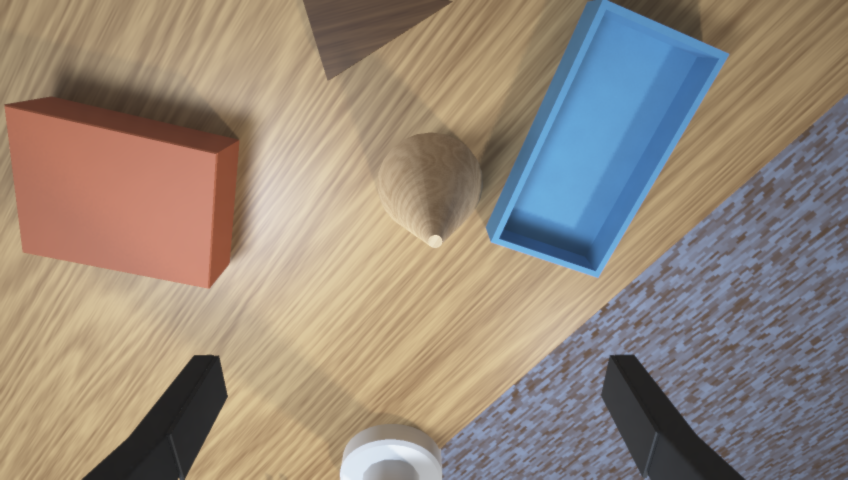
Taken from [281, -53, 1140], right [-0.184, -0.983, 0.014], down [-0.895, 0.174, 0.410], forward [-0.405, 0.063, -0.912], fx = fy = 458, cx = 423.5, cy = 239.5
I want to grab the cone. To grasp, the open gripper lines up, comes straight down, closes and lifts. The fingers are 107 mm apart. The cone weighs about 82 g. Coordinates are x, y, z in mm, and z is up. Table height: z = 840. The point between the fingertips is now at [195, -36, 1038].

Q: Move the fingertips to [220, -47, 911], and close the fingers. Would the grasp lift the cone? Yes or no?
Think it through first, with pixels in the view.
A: Open fingertips: [323, 164] and [533, 166]
Their height above the table: 71 mm
Way in: clear.
Between the pads: nothing. They close 15 mm to the side of it.
Answer: No
